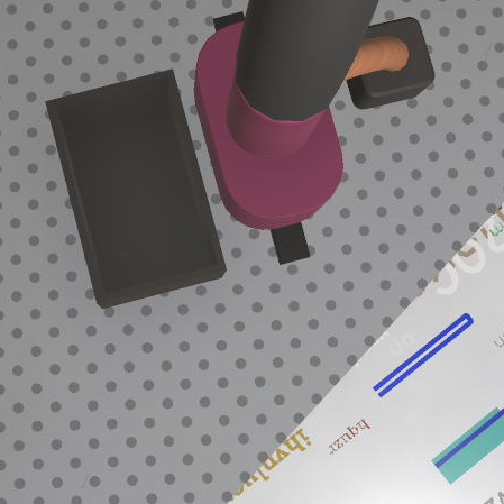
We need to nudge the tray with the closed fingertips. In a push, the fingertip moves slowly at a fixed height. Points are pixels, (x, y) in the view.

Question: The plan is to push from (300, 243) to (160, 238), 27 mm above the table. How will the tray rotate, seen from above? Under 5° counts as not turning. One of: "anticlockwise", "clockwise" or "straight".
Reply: clockwise
